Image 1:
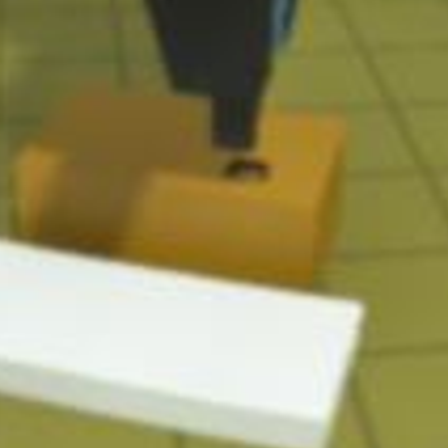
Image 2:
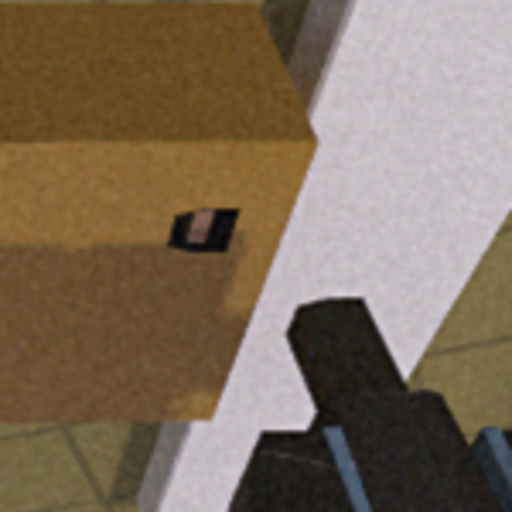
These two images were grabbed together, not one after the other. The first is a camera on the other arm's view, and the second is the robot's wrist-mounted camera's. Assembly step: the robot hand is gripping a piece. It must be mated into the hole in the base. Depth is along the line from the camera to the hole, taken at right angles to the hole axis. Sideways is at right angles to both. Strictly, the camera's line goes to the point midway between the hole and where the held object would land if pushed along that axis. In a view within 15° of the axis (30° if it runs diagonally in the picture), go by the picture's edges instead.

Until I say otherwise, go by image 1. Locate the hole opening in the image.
x=247, y=169
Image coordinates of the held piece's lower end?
x=236, y=141
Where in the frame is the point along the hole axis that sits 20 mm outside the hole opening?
x=251, y=79
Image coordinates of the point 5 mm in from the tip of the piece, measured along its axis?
x=237, y=118
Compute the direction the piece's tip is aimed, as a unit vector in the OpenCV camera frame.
[0.02, 0.91, 0.42]
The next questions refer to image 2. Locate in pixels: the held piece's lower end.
x=320, y=317
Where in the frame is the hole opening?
x=202, y=231
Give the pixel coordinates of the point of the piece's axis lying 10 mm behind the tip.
x=358, y=399
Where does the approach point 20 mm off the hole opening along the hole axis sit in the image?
x=248, y=381
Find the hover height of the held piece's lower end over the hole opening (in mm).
12.0 mm
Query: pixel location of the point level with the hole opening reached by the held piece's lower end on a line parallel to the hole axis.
x=287, y=231
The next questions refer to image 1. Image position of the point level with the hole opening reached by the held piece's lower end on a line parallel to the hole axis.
x=234, y=195
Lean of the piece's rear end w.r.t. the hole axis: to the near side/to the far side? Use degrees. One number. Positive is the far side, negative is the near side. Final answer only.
-3.0
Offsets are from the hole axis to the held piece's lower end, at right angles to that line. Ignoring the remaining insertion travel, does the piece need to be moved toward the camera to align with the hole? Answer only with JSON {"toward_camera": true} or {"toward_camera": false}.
{"toward_camera": false}
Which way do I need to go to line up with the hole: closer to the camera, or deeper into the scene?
Deeper into the scene.
